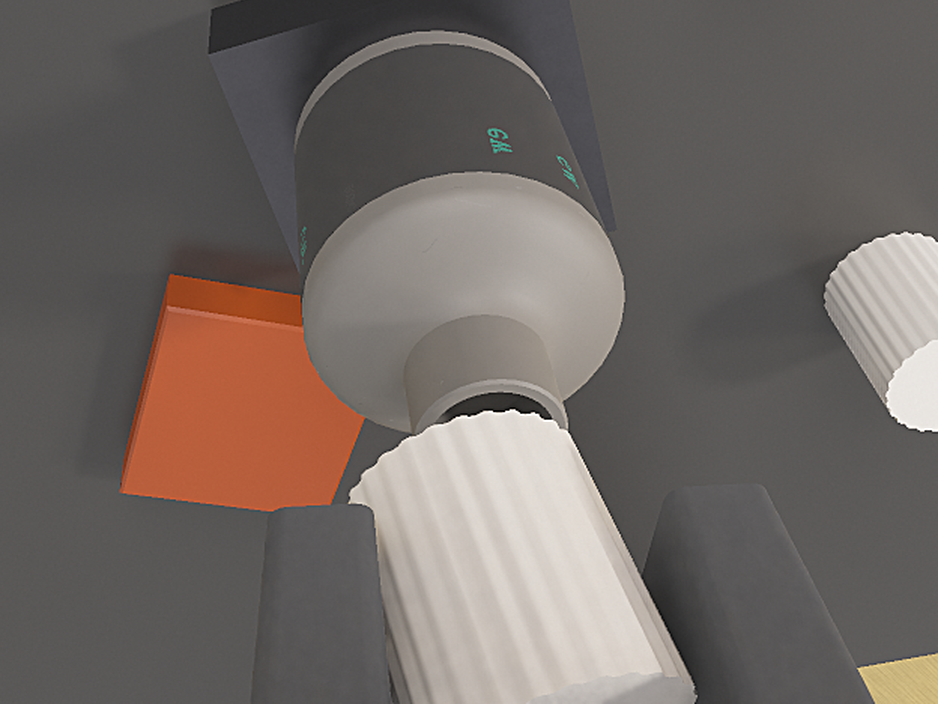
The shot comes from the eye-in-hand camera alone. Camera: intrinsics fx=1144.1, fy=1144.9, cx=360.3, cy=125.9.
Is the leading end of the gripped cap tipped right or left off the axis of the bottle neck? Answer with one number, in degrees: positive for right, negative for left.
-9

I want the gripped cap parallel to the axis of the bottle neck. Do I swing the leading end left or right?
right

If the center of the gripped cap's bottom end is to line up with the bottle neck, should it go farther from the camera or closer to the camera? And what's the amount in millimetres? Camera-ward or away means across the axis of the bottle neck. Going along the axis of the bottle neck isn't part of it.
6 mm farther

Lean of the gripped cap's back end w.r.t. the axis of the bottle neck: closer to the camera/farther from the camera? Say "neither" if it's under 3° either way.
farther

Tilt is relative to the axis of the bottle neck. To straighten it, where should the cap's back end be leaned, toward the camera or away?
It should be leaned toward the camera.
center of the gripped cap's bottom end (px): (461, 492)
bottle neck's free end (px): (491, 438)
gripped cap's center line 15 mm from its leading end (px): (516, 634)
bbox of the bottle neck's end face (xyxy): [414, 381, 568, 490]
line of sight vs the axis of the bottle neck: 49°
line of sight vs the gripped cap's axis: 58°

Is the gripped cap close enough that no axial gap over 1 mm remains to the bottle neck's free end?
no
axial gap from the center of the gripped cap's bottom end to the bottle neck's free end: 12 mm
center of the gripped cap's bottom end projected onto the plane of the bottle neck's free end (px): (445, 405)
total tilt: 12°
